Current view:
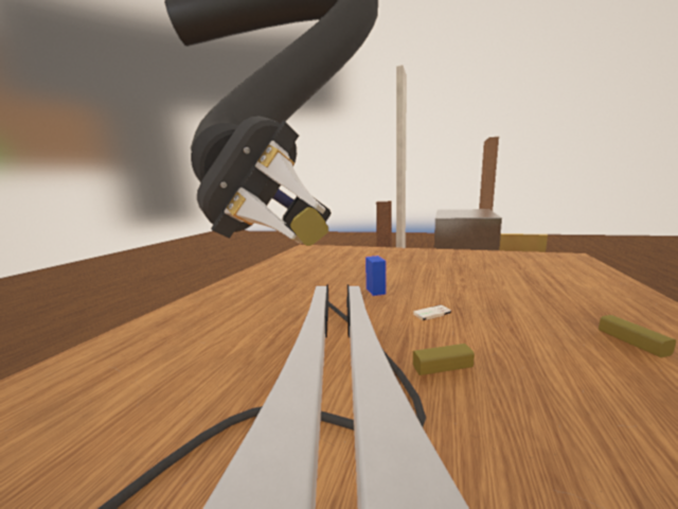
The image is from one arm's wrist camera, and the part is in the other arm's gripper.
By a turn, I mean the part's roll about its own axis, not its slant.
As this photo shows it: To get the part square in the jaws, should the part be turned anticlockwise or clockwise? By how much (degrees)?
Anticlockwise, 16.5°
